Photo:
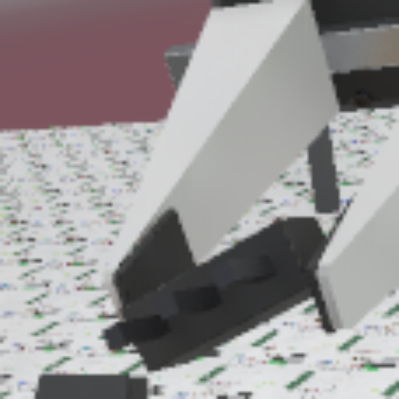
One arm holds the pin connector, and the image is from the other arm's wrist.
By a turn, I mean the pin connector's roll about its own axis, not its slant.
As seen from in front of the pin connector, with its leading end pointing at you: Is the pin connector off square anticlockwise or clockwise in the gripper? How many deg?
anticlockwise, 24 degrees

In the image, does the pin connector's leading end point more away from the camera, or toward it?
toward

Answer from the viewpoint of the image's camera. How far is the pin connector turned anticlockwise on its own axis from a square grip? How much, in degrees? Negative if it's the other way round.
+24

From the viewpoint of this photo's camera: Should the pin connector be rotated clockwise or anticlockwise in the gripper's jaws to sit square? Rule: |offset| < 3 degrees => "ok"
clockwise
